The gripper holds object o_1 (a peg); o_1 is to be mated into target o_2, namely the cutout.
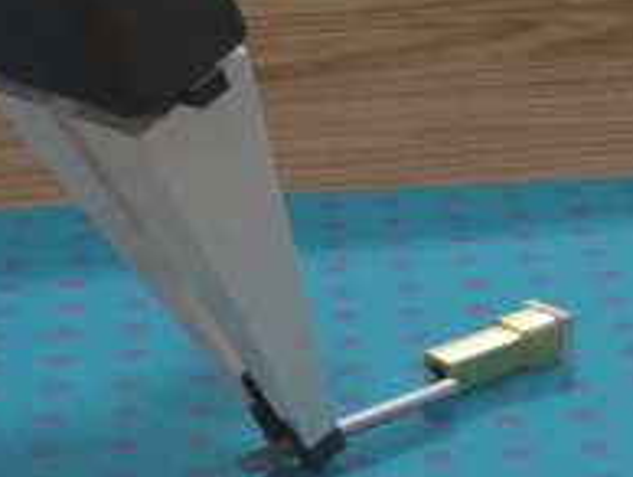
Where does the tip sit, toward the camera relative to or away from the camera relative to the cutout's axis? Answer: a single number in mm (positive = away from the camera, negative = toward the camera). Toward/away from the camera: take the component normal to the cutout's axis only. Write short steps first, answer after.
Tip at (453, 387), cutout at (437, 373)
Gap along the axis ≈ 2.9 mm
Pushed straight in, it lands at (460, 384)
Its miss has a component of 18.1 px toward the camera
Scale that way ≈ 1.97 px/mm
Offset = 18.1 / 1.97 = 9.2 mm
So: -9.2

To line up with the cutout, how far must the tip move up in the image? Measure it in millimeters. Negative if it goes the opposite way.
5.3

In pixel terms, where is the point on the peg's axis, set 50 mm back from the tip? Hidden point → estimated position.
(318, 437)

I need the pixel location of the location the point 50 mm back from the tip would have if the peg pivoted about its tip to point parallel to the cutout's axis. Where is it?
(318, 437)
